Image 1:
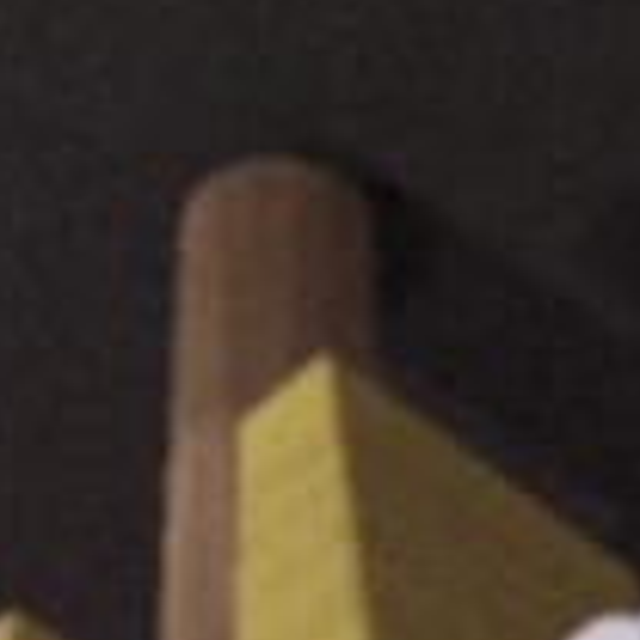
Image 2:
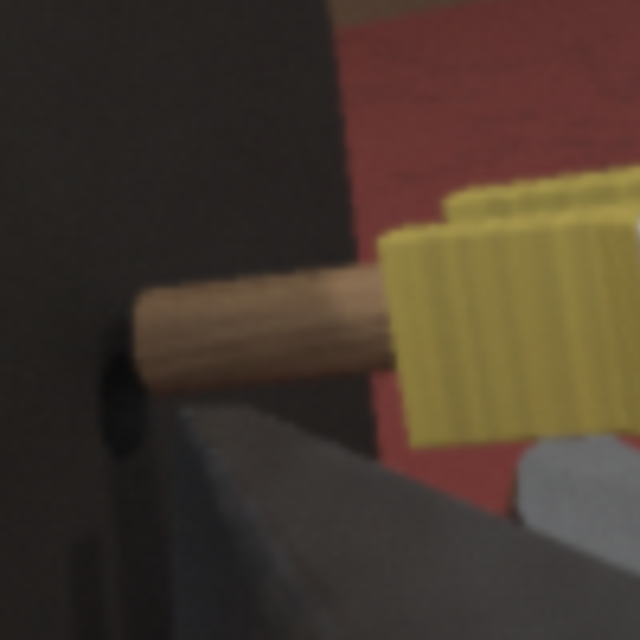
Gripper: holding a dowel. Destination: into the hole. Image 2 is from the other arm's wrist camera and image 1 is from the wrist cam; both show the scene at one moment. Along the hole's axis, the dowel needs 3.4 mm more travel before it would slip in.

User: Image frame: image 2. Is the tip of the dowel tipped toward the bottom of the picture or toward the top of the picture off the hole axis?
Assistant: Down
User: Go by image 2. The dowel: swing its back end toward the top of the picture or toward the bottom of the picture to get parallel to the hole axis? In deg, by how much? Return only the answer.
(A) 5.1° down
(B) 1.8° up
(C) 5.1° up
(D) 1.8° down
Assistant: A
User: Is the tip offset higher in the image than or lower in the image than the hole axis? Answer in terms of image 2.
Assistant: Higher
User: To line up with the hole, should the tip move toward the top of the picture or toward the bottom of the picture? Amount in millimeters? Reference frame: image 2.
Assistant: Down, 5.7 mm
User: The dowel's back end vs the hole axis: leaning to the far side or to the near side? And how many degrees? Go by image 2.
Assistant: Far side, 4.6°
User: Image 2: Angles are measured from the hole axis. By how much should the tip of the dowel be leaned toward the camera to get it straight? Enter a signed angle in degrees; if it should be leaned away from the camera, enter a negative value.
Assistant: -4.6°
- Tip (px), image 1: (276, 232)
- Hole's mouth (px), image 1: (347, 246)
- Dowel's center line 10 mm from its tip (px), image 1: (276, 364)
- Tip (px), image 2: (154, 342)
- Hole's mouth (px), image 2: (123, 405)
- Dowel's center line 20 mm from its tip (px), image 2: (364, 320)
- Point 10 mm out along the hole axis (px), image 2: (222, 405)
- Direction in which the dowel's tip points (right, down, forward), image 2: [-0.90, 0.10, 0.43]
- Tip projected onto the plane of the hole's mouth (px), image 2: (120, 343)
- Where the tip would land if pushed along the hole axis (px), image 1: (278, 185)
